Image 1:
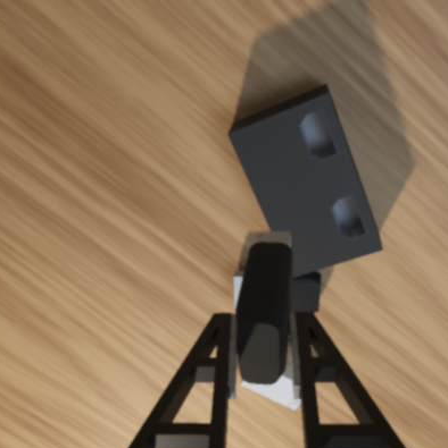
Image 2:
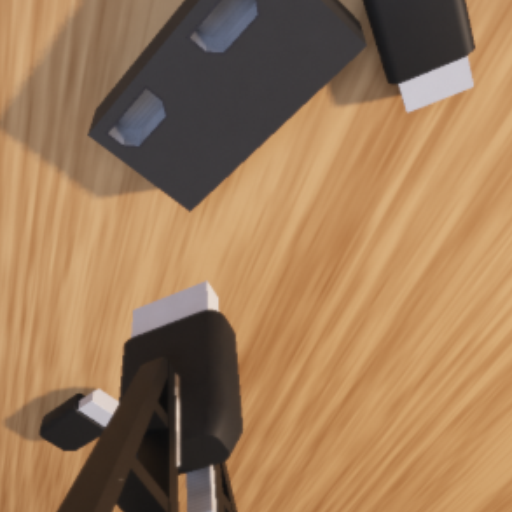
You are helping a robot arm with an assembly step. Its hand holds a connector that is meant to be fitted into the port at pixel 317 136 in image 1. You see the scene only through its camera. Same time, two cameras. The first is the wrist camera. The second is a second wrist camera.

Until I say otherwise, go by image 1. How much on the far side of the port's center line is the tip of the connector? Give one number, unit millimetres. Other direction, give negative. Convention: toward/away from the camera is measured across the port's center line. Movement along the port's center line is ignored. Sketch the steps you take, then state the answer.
Image 1: tip at (274, 258), port at (317, 136)
Image 2: tip at (178, 308), port at (139, 121)
Let g be the gap along the axis, d the offset away from image 1's camera, and s the offset to the right in image 1
s ≈ -13.5 mm
In image 1 it looks 37.8 mm out along the axis: 0.29 g + 0.95 d + 0.09 s = 37.8
In image 2 it looks 42.1 mm out along the axis: 0.47 g - 0.56 d - 0.68 s = 42.1
Solving: g = 87.2 mm, d = 14.4 mm
Final answer: 14.4
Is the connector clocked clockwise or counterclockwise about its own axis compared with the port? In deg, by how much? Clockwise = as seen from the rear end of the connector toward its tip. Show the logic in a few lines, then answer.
Across its tip, its midline runs from (258, 257) to (290, 259)
Matched to the port, that would run from (259, 263) to (289, 254)
So it's rolled about 22° clockwise
Final answer: clockwise, 22°
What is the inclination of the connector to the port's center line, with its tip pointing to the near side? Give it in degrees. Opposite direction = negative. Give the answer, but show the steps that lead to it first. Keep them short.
Tip at (274, 258)
30 mm back along its center line: (265, 315)
If it were straight, that would be at (267, 310)
The difference has a component of 5.1 px to the far side
At about 2.94 px/mm, that's 5.1 / 2.94 = 1.7 mm
Its rear end leans asin(1.7 / 30) = 3° that way, so its tip points to the near side
Final answer: 3
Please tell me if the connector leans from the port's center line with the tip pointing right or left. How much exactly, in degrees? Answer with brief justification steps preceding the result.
Tip at (274, 258)
30 mm back along its center line: (265, 315)
If it were straight, that would be at (267, 310)
The difference has a component of 2.4 px left
At about 3.59 px/mm, that's 2.4 / 3.59 = 0.7 mm
Its rear end leans asin(0.7 / 30) = 1° that way, so its tip points right
Final answer: right, 1°
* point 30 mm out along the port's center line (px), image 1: (317, 158)
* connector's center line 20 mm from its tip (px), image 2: (178, 365)
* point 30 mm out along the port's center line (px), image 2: (129, 168)
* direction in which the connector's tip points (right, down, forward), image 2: [0.05, -0.70, 0.71]
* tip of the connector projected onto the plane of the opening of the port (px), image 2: (195, 137)
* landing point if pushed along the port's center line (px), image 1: (285, 166)
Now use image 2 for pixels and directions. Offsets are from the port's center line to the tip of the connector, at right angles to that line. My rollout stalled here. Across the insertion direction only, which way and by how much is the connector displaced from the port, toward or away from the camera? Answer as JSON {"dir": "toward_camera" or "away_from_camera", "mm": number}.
{"dir": "away_from_camera", "mm": 2.8}
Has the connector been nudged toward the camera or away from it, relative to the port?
Away from it
